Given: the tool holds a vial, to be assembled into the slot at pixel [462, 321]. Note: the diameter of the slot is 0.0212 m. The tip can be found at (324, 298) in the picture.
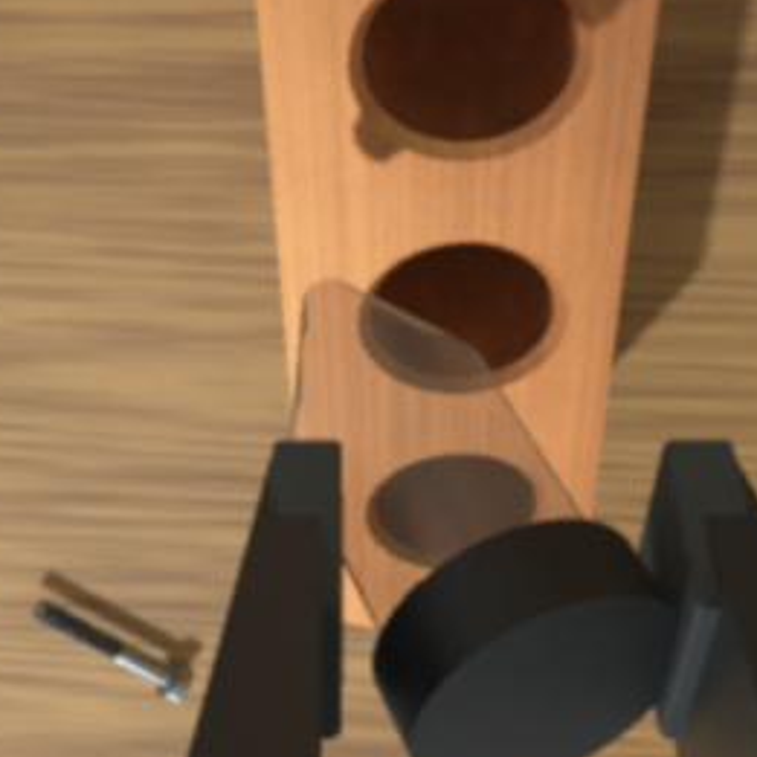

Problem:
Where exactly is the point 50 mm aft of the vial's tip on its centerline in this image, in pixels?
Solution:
(537, 676)
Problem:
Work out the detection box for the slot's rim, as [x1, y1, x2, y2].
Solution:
[370, 251, 555, 385]
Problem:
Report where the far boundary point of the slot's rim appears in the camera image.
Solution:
(462, 385)
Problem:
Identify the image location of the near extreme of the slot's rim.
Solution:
(462, 250)
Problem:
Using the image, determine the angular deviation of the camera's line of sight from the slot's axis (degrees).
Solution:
44°
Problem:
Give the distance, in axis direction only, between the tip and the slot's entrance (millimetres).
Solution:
9.7 mm
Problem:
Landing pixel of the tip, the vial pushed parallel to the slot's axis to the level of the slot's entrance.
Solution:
(324, 237)
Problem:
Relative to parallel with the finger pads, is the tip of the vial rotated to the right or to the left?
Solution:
Left
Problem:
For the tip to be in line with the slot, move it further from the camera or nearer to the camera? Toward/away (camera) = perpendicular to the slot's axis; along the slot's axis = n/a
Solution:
Further
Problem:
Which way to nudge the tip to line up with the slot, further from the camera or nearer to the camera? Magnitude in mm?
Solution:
Further, 13.5 mm
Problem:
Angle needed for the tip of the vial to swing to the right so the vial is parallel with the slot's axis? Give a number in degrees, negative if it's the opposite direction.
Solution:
20
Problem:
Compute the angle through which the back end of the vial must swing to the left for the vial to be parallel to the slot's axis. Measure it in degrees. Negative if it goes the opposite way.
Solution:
20
